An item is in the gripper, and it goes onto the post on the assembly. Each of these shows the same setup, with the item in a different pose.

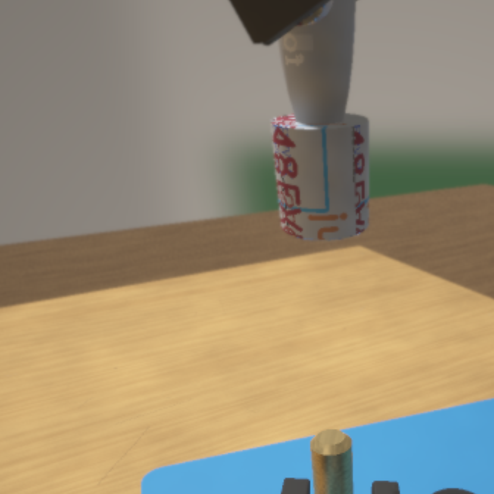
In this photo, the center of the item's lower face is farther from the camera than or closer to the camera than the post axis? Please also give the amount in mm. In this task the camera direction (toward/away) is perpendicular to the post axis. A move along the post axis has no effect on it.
1.7 mm closer
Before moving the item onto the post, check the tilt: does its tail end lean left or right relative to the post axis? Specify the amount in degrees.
0°
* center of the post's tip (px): [330, 436]
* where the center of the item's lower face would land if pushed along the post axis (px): [335, 440]

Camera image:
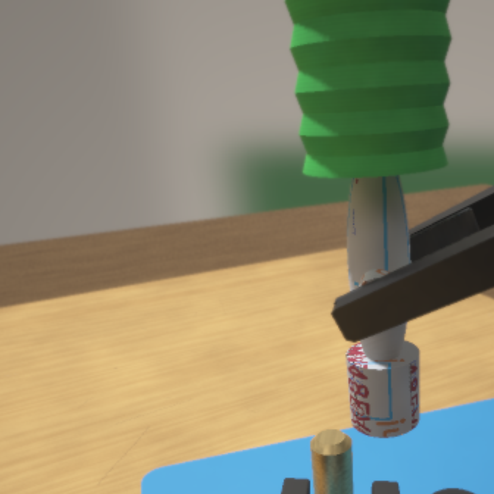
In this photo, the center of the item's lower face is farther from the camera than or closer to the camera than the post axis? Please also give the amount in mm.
0.6 mm farther
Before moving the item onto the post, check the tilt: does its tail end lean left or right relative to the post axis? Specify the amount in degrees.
3° left
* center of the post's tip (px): [330, 436]
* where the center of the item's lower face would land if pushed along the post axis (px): [385, 434]

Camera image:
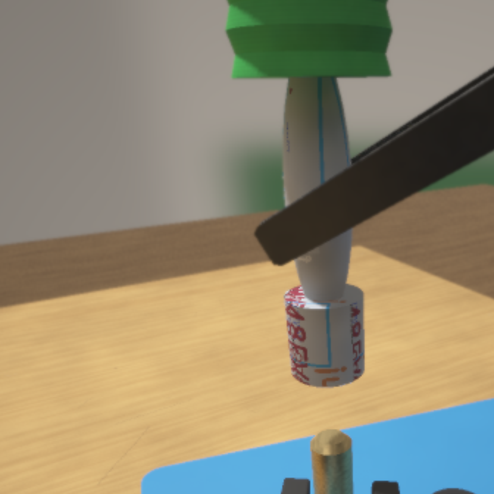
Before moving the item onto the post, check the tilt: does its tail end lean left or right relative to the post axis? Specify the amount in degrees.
0°
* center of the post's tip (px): [330, 436]
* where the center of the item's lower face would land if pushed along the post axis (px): [331, 436]

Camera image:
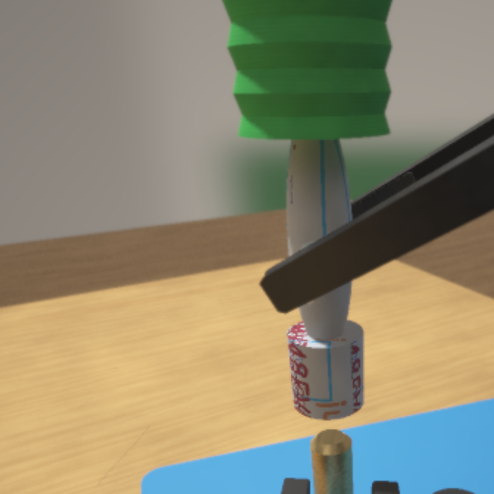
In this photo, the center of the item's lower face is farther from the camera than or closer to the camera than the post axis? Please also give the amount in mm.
0.0 mm
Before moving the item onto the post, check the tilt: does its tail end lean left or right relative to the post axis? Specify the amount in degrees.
0°
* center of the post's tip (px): [330, 436]
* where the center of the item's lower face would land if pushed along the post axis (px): [330, 436]

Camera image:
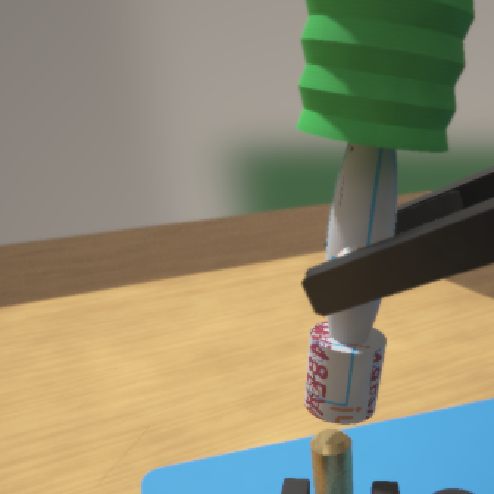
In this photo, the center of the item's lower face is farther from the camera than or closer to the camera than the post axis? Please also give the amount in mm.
1.3 mm closer
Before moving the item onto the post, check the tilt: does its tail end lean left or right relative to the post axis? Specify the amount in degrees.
8° right
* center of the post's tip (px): [330, 436]
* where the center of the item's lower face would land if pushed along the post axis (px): [341, 439]

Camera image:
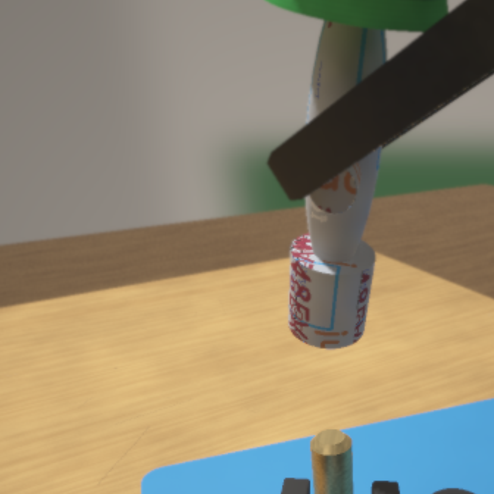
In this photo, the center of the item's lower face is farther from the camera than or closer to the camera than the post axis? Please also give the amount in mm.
1.5 mm farther
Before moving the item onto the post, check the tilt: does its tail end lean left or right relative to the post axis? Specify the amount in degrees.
7° right
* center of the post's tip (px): [330, 436]
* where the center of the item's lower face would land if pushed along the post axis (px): [331, 433]

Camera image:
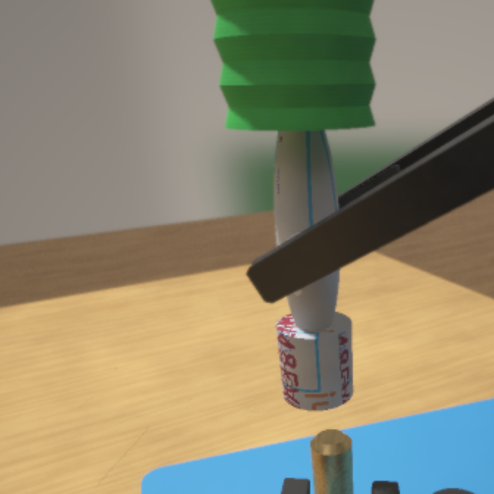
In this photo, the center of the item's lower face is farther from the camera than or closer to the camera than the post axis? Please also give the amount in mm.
2.2 mm farther
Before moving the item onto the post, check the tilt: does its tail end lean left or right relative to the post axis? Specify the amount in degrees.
0°
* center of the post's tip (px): [330, 436]
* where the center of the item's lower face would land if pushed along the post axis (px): [321, 432]

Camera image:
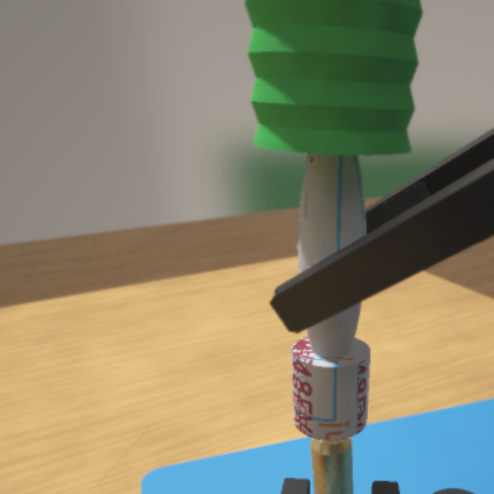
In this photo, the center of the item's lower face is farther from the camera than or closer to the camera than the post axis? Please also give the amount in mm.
5.2 mm closer
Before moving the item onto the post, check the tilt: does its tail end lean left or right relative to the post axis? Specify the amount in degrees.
3° right
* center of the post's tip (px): [330, 436]
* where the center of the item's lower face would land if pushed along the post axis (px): [332, 450]
